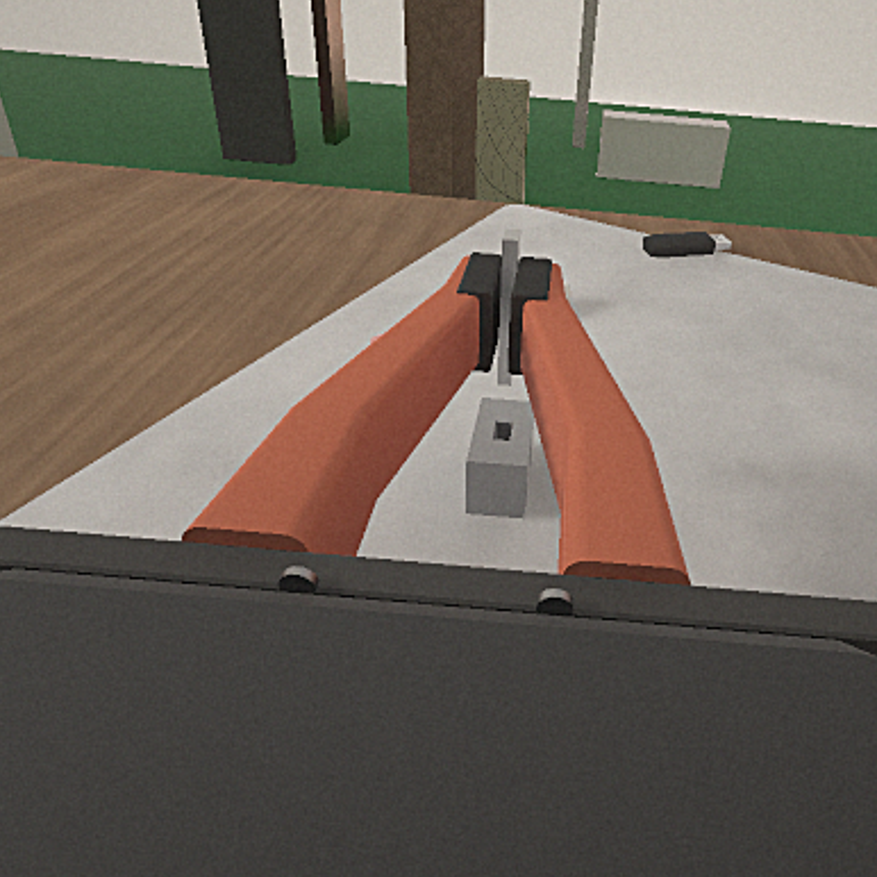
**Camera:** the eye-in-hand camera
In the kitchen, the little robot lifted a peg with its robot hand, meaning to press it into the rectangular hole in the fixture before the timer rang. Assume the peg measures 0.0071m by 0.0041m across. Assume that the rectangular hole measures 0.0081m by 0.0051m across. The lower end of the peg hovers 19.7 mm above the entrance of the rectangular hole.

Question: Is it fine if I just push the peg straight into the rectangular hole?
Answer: Yes. It's lined up and straight, so guide it straight in.

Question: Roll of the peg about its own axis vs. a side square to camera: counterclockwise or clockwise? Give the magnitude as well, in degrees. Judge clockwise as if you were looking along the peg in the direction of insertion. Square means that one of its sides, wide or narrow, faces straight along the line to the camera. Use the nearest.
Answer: Hard to tell from this view: probably between 18° clockwise and 17° counterclockwise. A closer look or another angle would help.

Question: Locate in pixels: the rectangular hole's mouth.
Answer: x=503, y=430

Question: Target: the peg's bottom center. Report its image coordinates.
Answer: x=505, y=378

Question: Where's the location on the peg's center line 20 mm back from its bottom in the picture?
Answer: x=508, y=320

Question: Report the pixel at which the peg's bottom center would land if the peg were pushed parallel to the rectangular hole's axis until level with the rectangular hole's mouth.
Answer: x=503, y=430

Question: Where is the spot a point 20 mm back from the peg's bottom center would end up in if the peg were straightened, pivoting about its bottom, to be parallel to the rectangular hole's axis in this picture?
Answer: x=508, y=320

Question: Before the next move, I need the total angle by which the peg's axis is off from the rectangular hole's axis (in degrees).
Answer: 0
